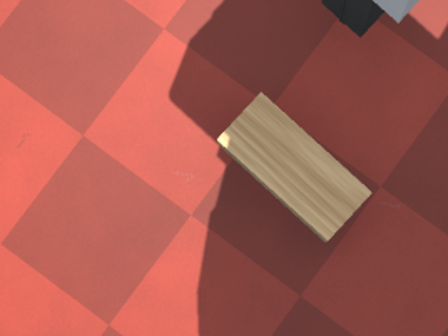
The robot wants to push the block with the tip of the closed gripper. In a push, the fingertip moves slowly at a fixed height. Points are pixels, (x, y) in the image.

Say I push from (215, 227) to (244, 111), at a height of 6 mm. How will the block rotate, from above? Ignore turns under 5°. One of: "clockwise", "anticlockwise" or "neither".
clockwise

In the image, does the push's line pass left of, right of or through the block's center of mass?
Left of it

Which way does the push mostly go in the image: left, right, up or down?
up
